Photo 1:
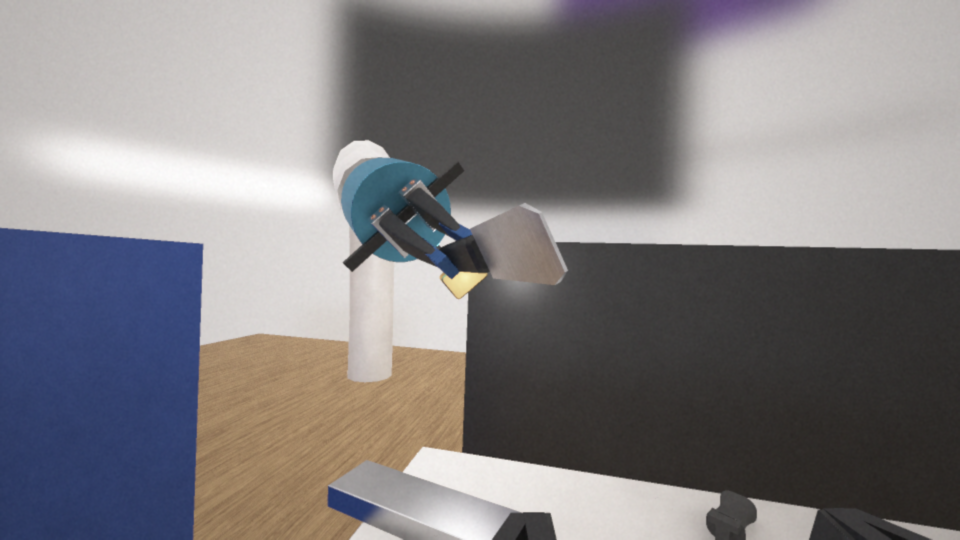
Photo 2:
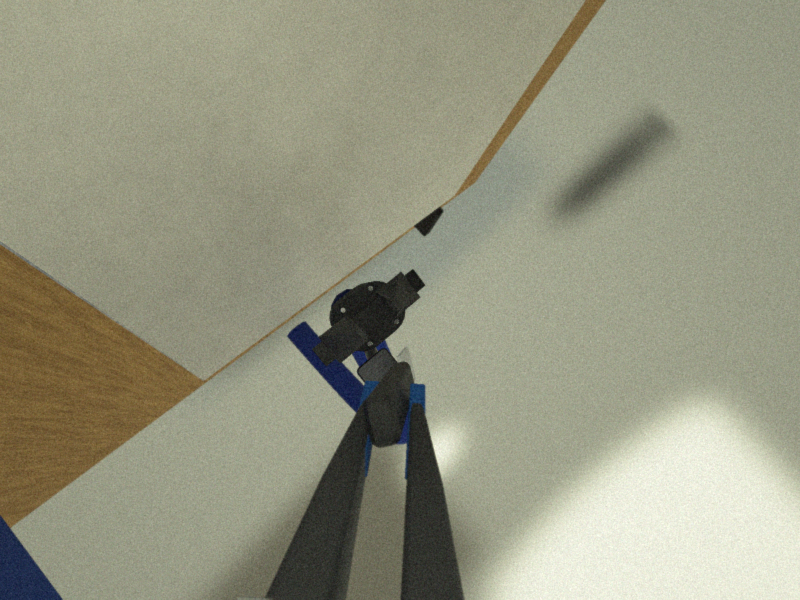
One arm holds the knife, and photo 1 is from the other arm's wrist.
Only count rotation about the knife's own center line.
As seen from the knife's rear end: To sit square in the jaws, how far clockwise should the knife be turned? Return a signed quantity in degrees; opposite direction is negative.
17
